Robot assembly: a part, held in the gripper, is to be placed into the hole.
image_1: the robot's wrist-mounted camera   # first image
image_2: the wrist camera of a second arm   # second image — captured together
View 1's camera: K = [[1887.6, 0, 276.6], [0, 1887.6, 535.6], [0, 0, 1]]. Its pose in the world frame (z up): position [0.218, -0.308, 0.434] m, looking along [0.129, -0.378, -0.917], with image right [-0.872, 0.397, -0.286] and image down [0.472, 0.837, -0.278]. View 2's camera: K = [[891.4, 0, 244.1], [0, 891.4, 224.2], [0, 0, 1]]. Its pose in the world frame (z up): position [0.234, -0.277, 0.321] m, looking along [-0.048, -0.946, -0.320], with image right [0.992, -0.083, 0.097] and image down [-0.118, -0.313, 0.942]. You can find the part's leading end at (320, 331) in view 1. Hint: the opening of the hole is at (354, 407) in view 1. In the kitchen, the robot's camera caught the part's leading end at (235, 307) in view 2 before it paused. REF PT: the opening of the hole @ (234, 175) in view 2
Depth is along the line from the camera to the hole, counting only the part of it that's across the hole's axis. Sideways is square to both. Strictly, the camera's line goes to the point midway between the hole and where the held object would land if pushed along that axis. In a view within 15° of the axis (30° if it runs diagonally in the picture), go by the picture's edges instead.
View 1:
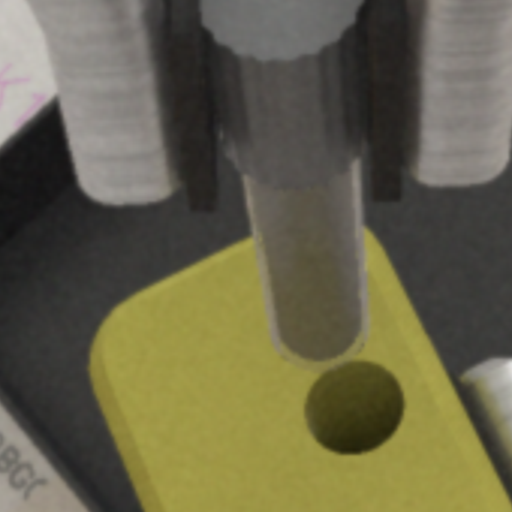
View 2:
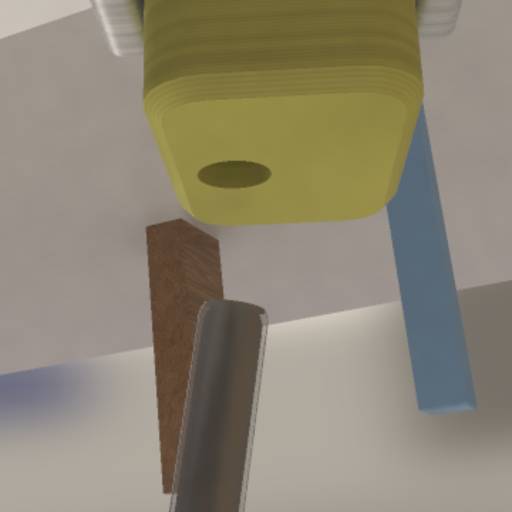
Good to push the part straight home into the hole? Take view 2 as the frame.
Not yet. Tilt the part's back end 9.2° right, pivoting on its tip. Then push it straight in.
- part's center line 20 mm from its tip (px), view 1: (304, 199)
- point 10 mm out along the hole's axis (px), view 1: (332, 363)
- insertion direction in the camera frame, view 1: [0.22, 0.31, 0.93]
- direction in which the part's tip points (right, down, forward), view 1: [0.08, 0.37, 0.92]
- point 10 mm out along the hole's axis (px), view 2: (236, 252)
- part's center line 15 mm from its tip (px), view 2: (217, 437)
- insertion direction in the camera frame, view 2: [-0.03, -0.95, 0.32]
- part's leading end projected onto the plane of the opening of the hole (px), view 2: (231, 174)
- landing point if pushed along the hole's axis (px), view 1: (358, 407)
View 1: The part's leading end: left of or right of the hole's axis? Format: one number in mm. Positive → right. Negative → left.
0
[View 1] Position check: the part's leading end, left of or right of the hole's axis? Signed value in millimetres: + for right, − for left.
0
